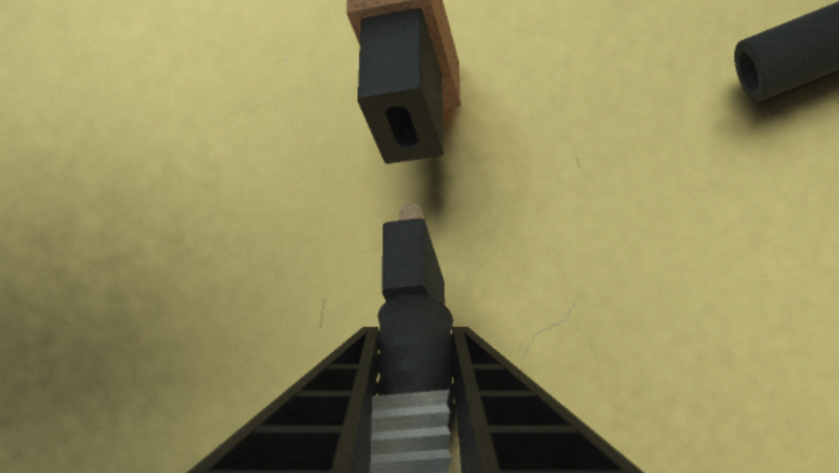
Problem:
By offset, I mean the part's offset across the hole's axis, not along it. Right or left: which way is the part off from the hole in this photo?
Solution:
It's off to the right.

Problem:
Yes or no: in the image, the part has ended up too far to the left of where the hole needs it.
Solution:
No

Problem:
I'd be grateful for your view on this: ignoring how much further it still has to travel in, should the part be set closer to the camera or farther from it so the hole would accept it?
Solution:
closer

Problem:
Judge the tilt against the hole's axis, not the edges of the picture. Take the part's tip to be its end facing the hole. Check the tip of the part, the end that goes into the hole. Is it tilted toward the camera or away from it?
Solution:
Away from it

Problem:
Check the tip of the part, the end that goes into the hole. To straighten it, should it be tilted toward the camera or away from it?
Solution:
Toward the camera

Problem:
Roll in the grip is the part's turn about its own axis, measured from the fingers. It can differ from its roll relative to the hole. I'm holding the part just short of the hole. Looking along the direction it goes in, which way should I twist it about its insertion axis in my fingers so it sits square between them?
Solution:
Clockwise

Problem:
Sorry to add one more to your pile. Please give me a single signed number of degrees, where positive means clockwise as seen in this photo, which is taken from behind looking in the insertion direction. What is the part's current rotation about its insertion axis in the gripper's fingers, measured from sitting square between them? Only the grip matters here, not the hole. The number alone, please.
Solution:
-11
